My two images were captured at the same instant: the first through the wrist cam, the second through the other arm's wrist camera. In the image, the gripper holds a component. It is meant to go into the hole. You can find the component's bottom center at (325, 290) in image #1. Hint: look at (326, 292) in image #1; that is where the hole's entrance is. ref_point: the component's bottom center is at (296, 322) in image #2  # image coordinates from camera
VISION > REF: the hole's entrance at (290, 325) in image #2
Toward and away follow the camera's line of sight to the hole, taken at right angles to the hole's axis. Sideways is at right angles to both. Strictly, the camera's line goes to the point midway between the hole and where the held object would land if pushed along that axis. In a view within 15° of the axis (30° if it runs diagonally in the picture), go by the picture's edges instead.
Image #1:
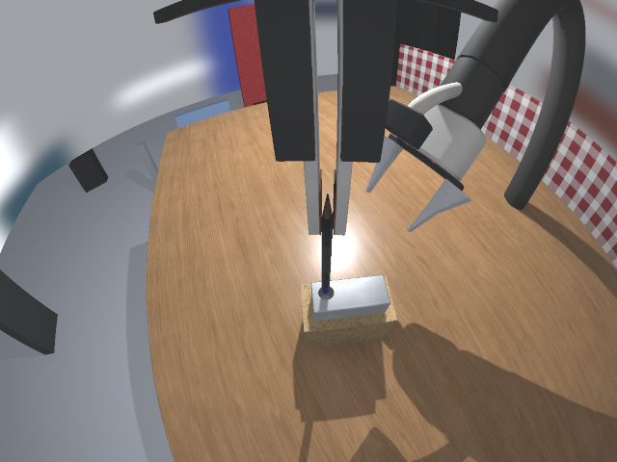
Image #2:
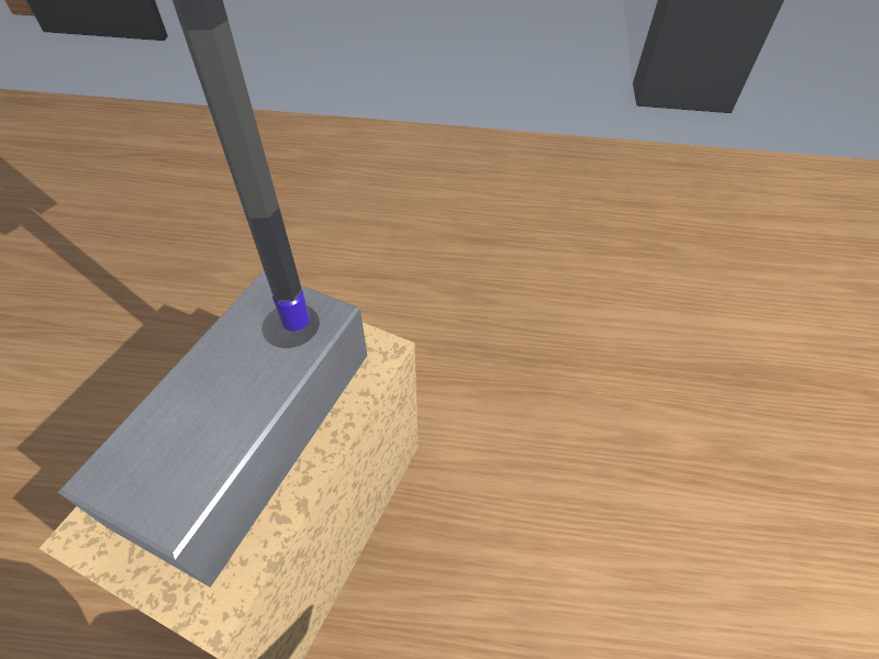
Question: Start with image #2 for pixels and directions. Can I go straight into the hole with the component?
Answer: Yes. It's lined up and straight, so slide it straight in.
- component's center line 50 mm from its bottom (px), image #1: (326, 260)
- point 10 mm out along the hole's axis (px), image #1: (326, 287)
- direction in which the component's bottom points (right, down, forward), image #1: [0.05, 0.64, 0.76]
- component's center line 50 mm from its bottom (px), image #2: (243, 148)
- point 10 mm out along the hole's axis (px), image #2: (282, 299)
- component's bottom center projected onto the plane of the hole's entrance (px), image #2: (297, 325)
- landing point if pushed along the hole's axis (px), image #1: (325, 291)

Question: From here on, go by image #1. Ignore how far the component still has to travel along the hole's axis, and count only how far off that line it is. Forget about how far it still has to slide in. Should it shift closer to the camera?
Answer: Yes

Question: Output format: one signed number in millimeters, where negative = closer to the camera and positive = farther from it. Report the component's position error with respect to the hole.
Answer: 1.5
